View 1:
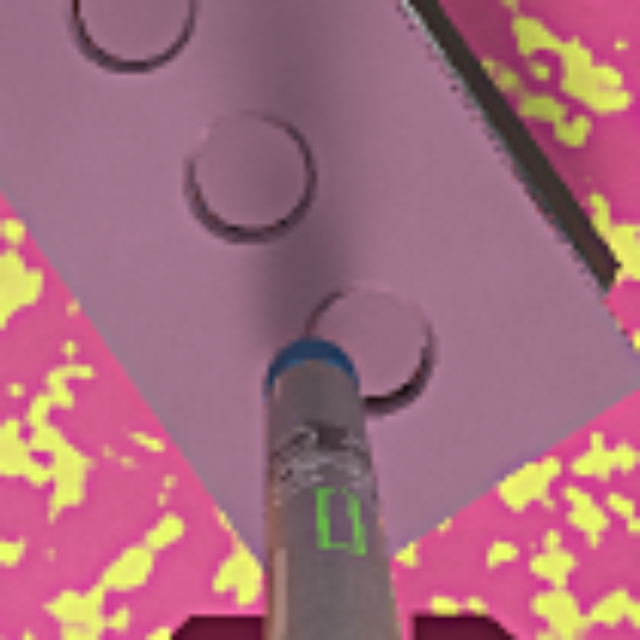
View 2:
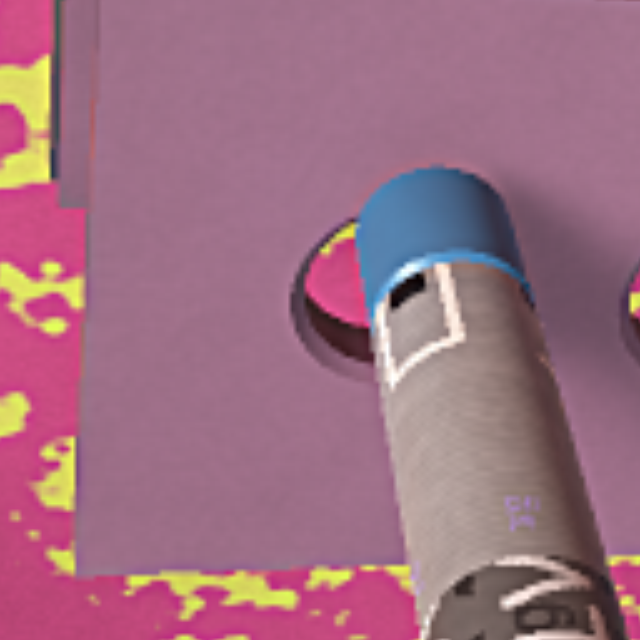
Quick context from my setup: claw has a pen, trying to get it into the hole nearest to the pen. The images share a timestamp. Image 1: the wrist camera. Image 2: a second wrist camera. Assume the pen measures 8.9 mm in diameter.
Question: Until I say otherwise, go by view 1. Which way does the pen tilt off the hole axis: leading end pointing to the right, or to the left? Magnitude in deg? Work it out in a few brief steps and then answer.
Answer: Leading end at [311, 382]
50 mm back along its center line: [325, 534]
If it were straight, that would be at [294, 518]
The difference has a component of 30.3 px to the right
At about 13.39 px/mm, that's 30.3 / 13.39 = 2.3 mm
Its rear end leans asin(2.3 / 50) = 3° that way, so its leading end points to the left
Answer: 3° left
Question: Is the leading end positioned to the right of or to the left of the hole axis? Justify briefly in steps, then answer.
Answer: Leading end at [311, 382], hole at [368, 350]
Gap along the axis ≈ 1.4 mm
Pushed straight in, it lands at [312, 379]
Its miss has a component of 56.5 px to the left
Scale that way ≈ 10.4 px/mm
Offset = 56.5 / 10.4 = 5.4 mm
Answer: Left
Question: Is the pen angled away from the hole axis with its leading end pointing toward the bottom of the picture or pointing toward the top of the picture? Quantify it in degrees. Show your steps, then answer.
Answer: Leading end at [311, 382]
50 mm back along its center line: [325, 534]
If it were straight, that would be at [294, 518]
The difference has a component of 16.0 px toward the bottom of the picture
At about 13.45 px/mm, that's 16.0 / 13.45 = 1.2 mm
Its rear end leans asin(1.2 / 50) = 1° that way, so its leading end points toward the top of the picture
Answer: 1° up
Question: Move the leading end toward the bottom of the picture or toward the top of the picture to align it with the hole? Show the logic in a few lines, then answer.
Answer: Leading end at [311, 382], hole at [368, 350]
Gap along the axis ≈ 1.4 mm
Pushed straight in, it lands at [312, 379]
Its miss has a component of 29.7 px toward the bottom of the picture
Scale that way ≈ 10.43 px/mm
Offset = 29.7 / 10.43 = 2.8 mm
Answer: Up
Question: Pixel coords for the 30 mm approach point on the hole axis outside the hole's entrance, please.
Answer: [368, 418]
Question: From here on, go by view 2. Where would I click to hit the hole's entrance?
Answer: [402, 298]
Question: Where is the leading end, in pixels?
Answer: [431, 223]
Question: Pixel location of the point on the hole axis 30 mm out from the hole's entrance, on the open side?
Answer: [499, 636]
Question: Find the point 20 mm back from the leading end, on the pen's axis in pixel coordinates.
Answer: [479, 435]
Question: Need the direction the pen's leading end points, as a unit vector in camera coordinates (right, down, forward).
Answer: [-0.28, -0.57, 0.77]
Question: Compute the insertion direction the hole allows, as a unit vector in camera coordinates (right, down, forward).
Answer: [-0.33, -0.55, 0.76]
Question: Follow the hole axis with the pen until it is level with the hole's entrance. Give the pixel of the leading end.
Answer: [428, 211]
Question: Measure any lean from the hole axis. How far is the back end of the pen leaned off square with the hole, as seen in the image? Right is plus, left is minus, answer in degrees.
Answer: -3°
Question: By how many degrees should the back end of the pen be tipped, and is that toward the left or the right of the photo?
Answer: 3°, toward the right.
